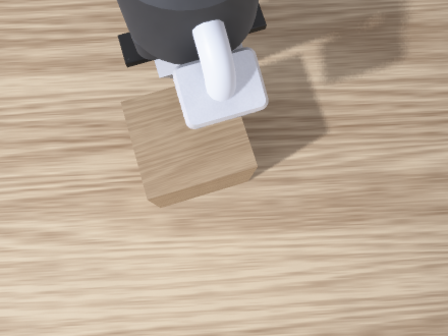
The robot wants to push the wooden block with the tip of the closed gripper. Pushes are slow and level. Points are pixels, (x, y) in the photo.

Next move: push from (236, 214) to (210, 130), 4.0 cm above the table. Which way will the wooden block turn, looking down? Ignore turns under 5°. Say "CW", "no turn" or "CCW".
CCW
